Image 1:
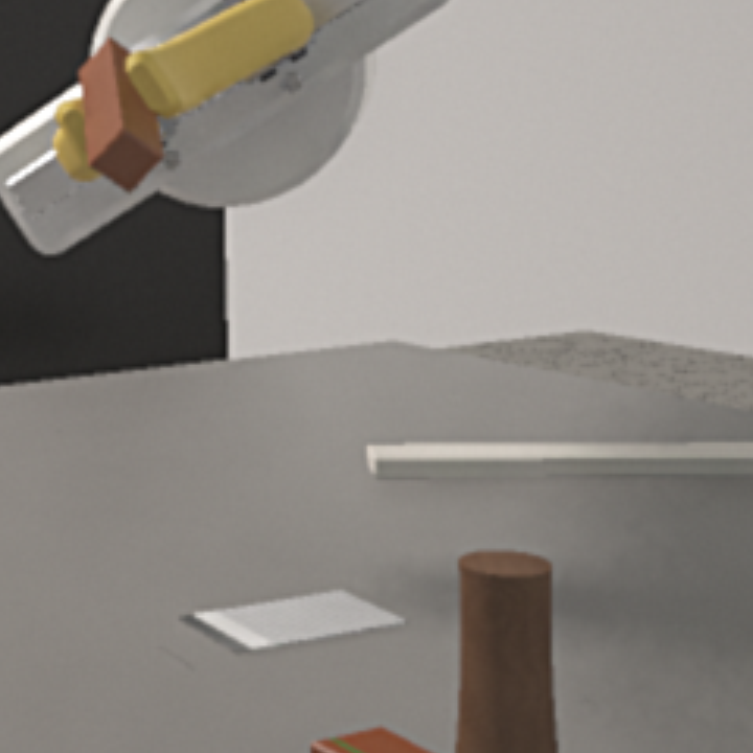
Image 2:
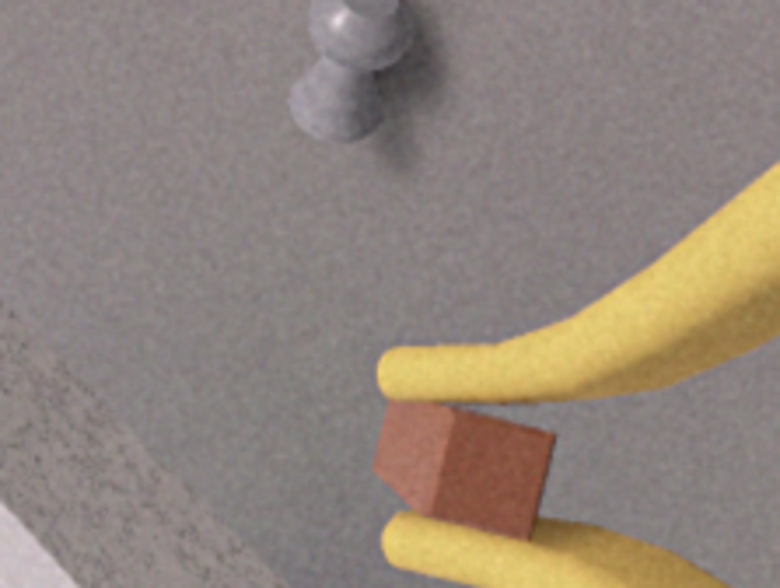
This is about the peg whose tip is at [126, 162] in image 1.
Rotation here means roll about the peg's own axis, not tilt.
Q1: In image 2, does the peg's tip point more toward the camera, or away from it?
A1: away

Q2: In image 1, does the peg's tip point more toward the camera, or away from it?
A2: toward

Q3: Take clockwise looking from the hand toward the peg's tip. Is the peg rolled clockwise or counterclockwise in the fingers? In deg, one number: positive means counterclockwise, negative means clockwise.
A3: -15
